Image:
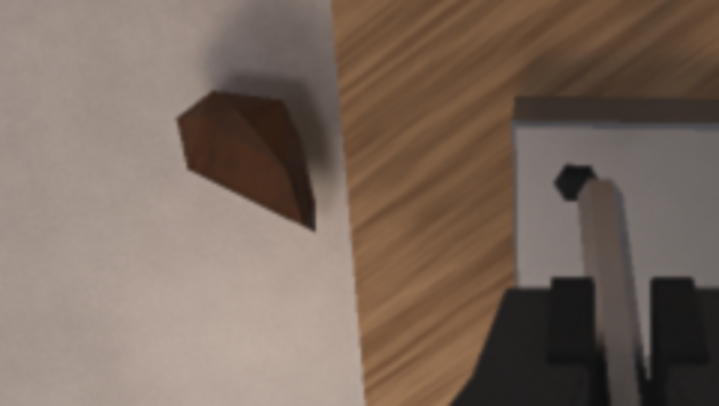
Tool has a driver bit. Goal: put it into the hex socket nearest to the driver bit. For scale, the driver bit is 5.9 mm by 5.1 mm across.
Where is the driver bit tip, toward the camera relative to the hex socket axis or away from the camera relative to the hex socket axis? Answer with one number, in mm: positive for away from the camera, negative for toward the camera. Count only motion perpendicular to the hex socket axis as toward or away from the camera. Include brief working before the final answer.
Tip at (600, 193), hex socket at (577, 183)
Gap along the axis ≈ 8.4 mm
Pushed straight in, it lands at (599, 162)
Its miss has a component of 21.5 px toward the camera
Scale that way ≈ 6.41 px/mm
Offset = 21.5 / 6.41 = 3.4 mm
=> -3.4
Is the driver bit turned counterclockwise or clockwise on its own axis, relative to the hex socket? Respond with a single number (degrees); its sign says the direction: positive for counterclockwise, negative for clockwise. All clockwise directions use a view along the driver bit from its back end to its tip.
1
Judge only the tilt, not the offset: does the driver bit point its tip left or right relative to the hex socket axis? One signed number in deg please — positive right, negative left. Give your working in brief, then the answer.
Tip at (600, 193)
30 mm back along its center line: (617, 352)
If it were straight, that would be at (601, 331)
The difference has a component of 16.3 px right
At about 9.01 px/mm, that's 16.3 / 9.01 = 1.8 mm
Its back end leans asin(1.8 / 30) = 3° that way, so its tip points left
=> -3
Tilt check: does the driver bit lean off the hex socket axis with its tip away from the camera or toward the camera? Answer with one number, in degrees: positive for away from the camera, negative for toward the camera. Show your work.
If it were straight, the driver bit would be seen about 30° from end-on
It's seen about 37° from end-on
Its back end leans 37 - 30 = 7° away from the camera, so its tip points toward the camera
=> -7
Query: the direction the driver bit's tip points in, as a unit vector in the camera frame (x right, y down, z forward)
[-0.06, -0.58, 0.81]
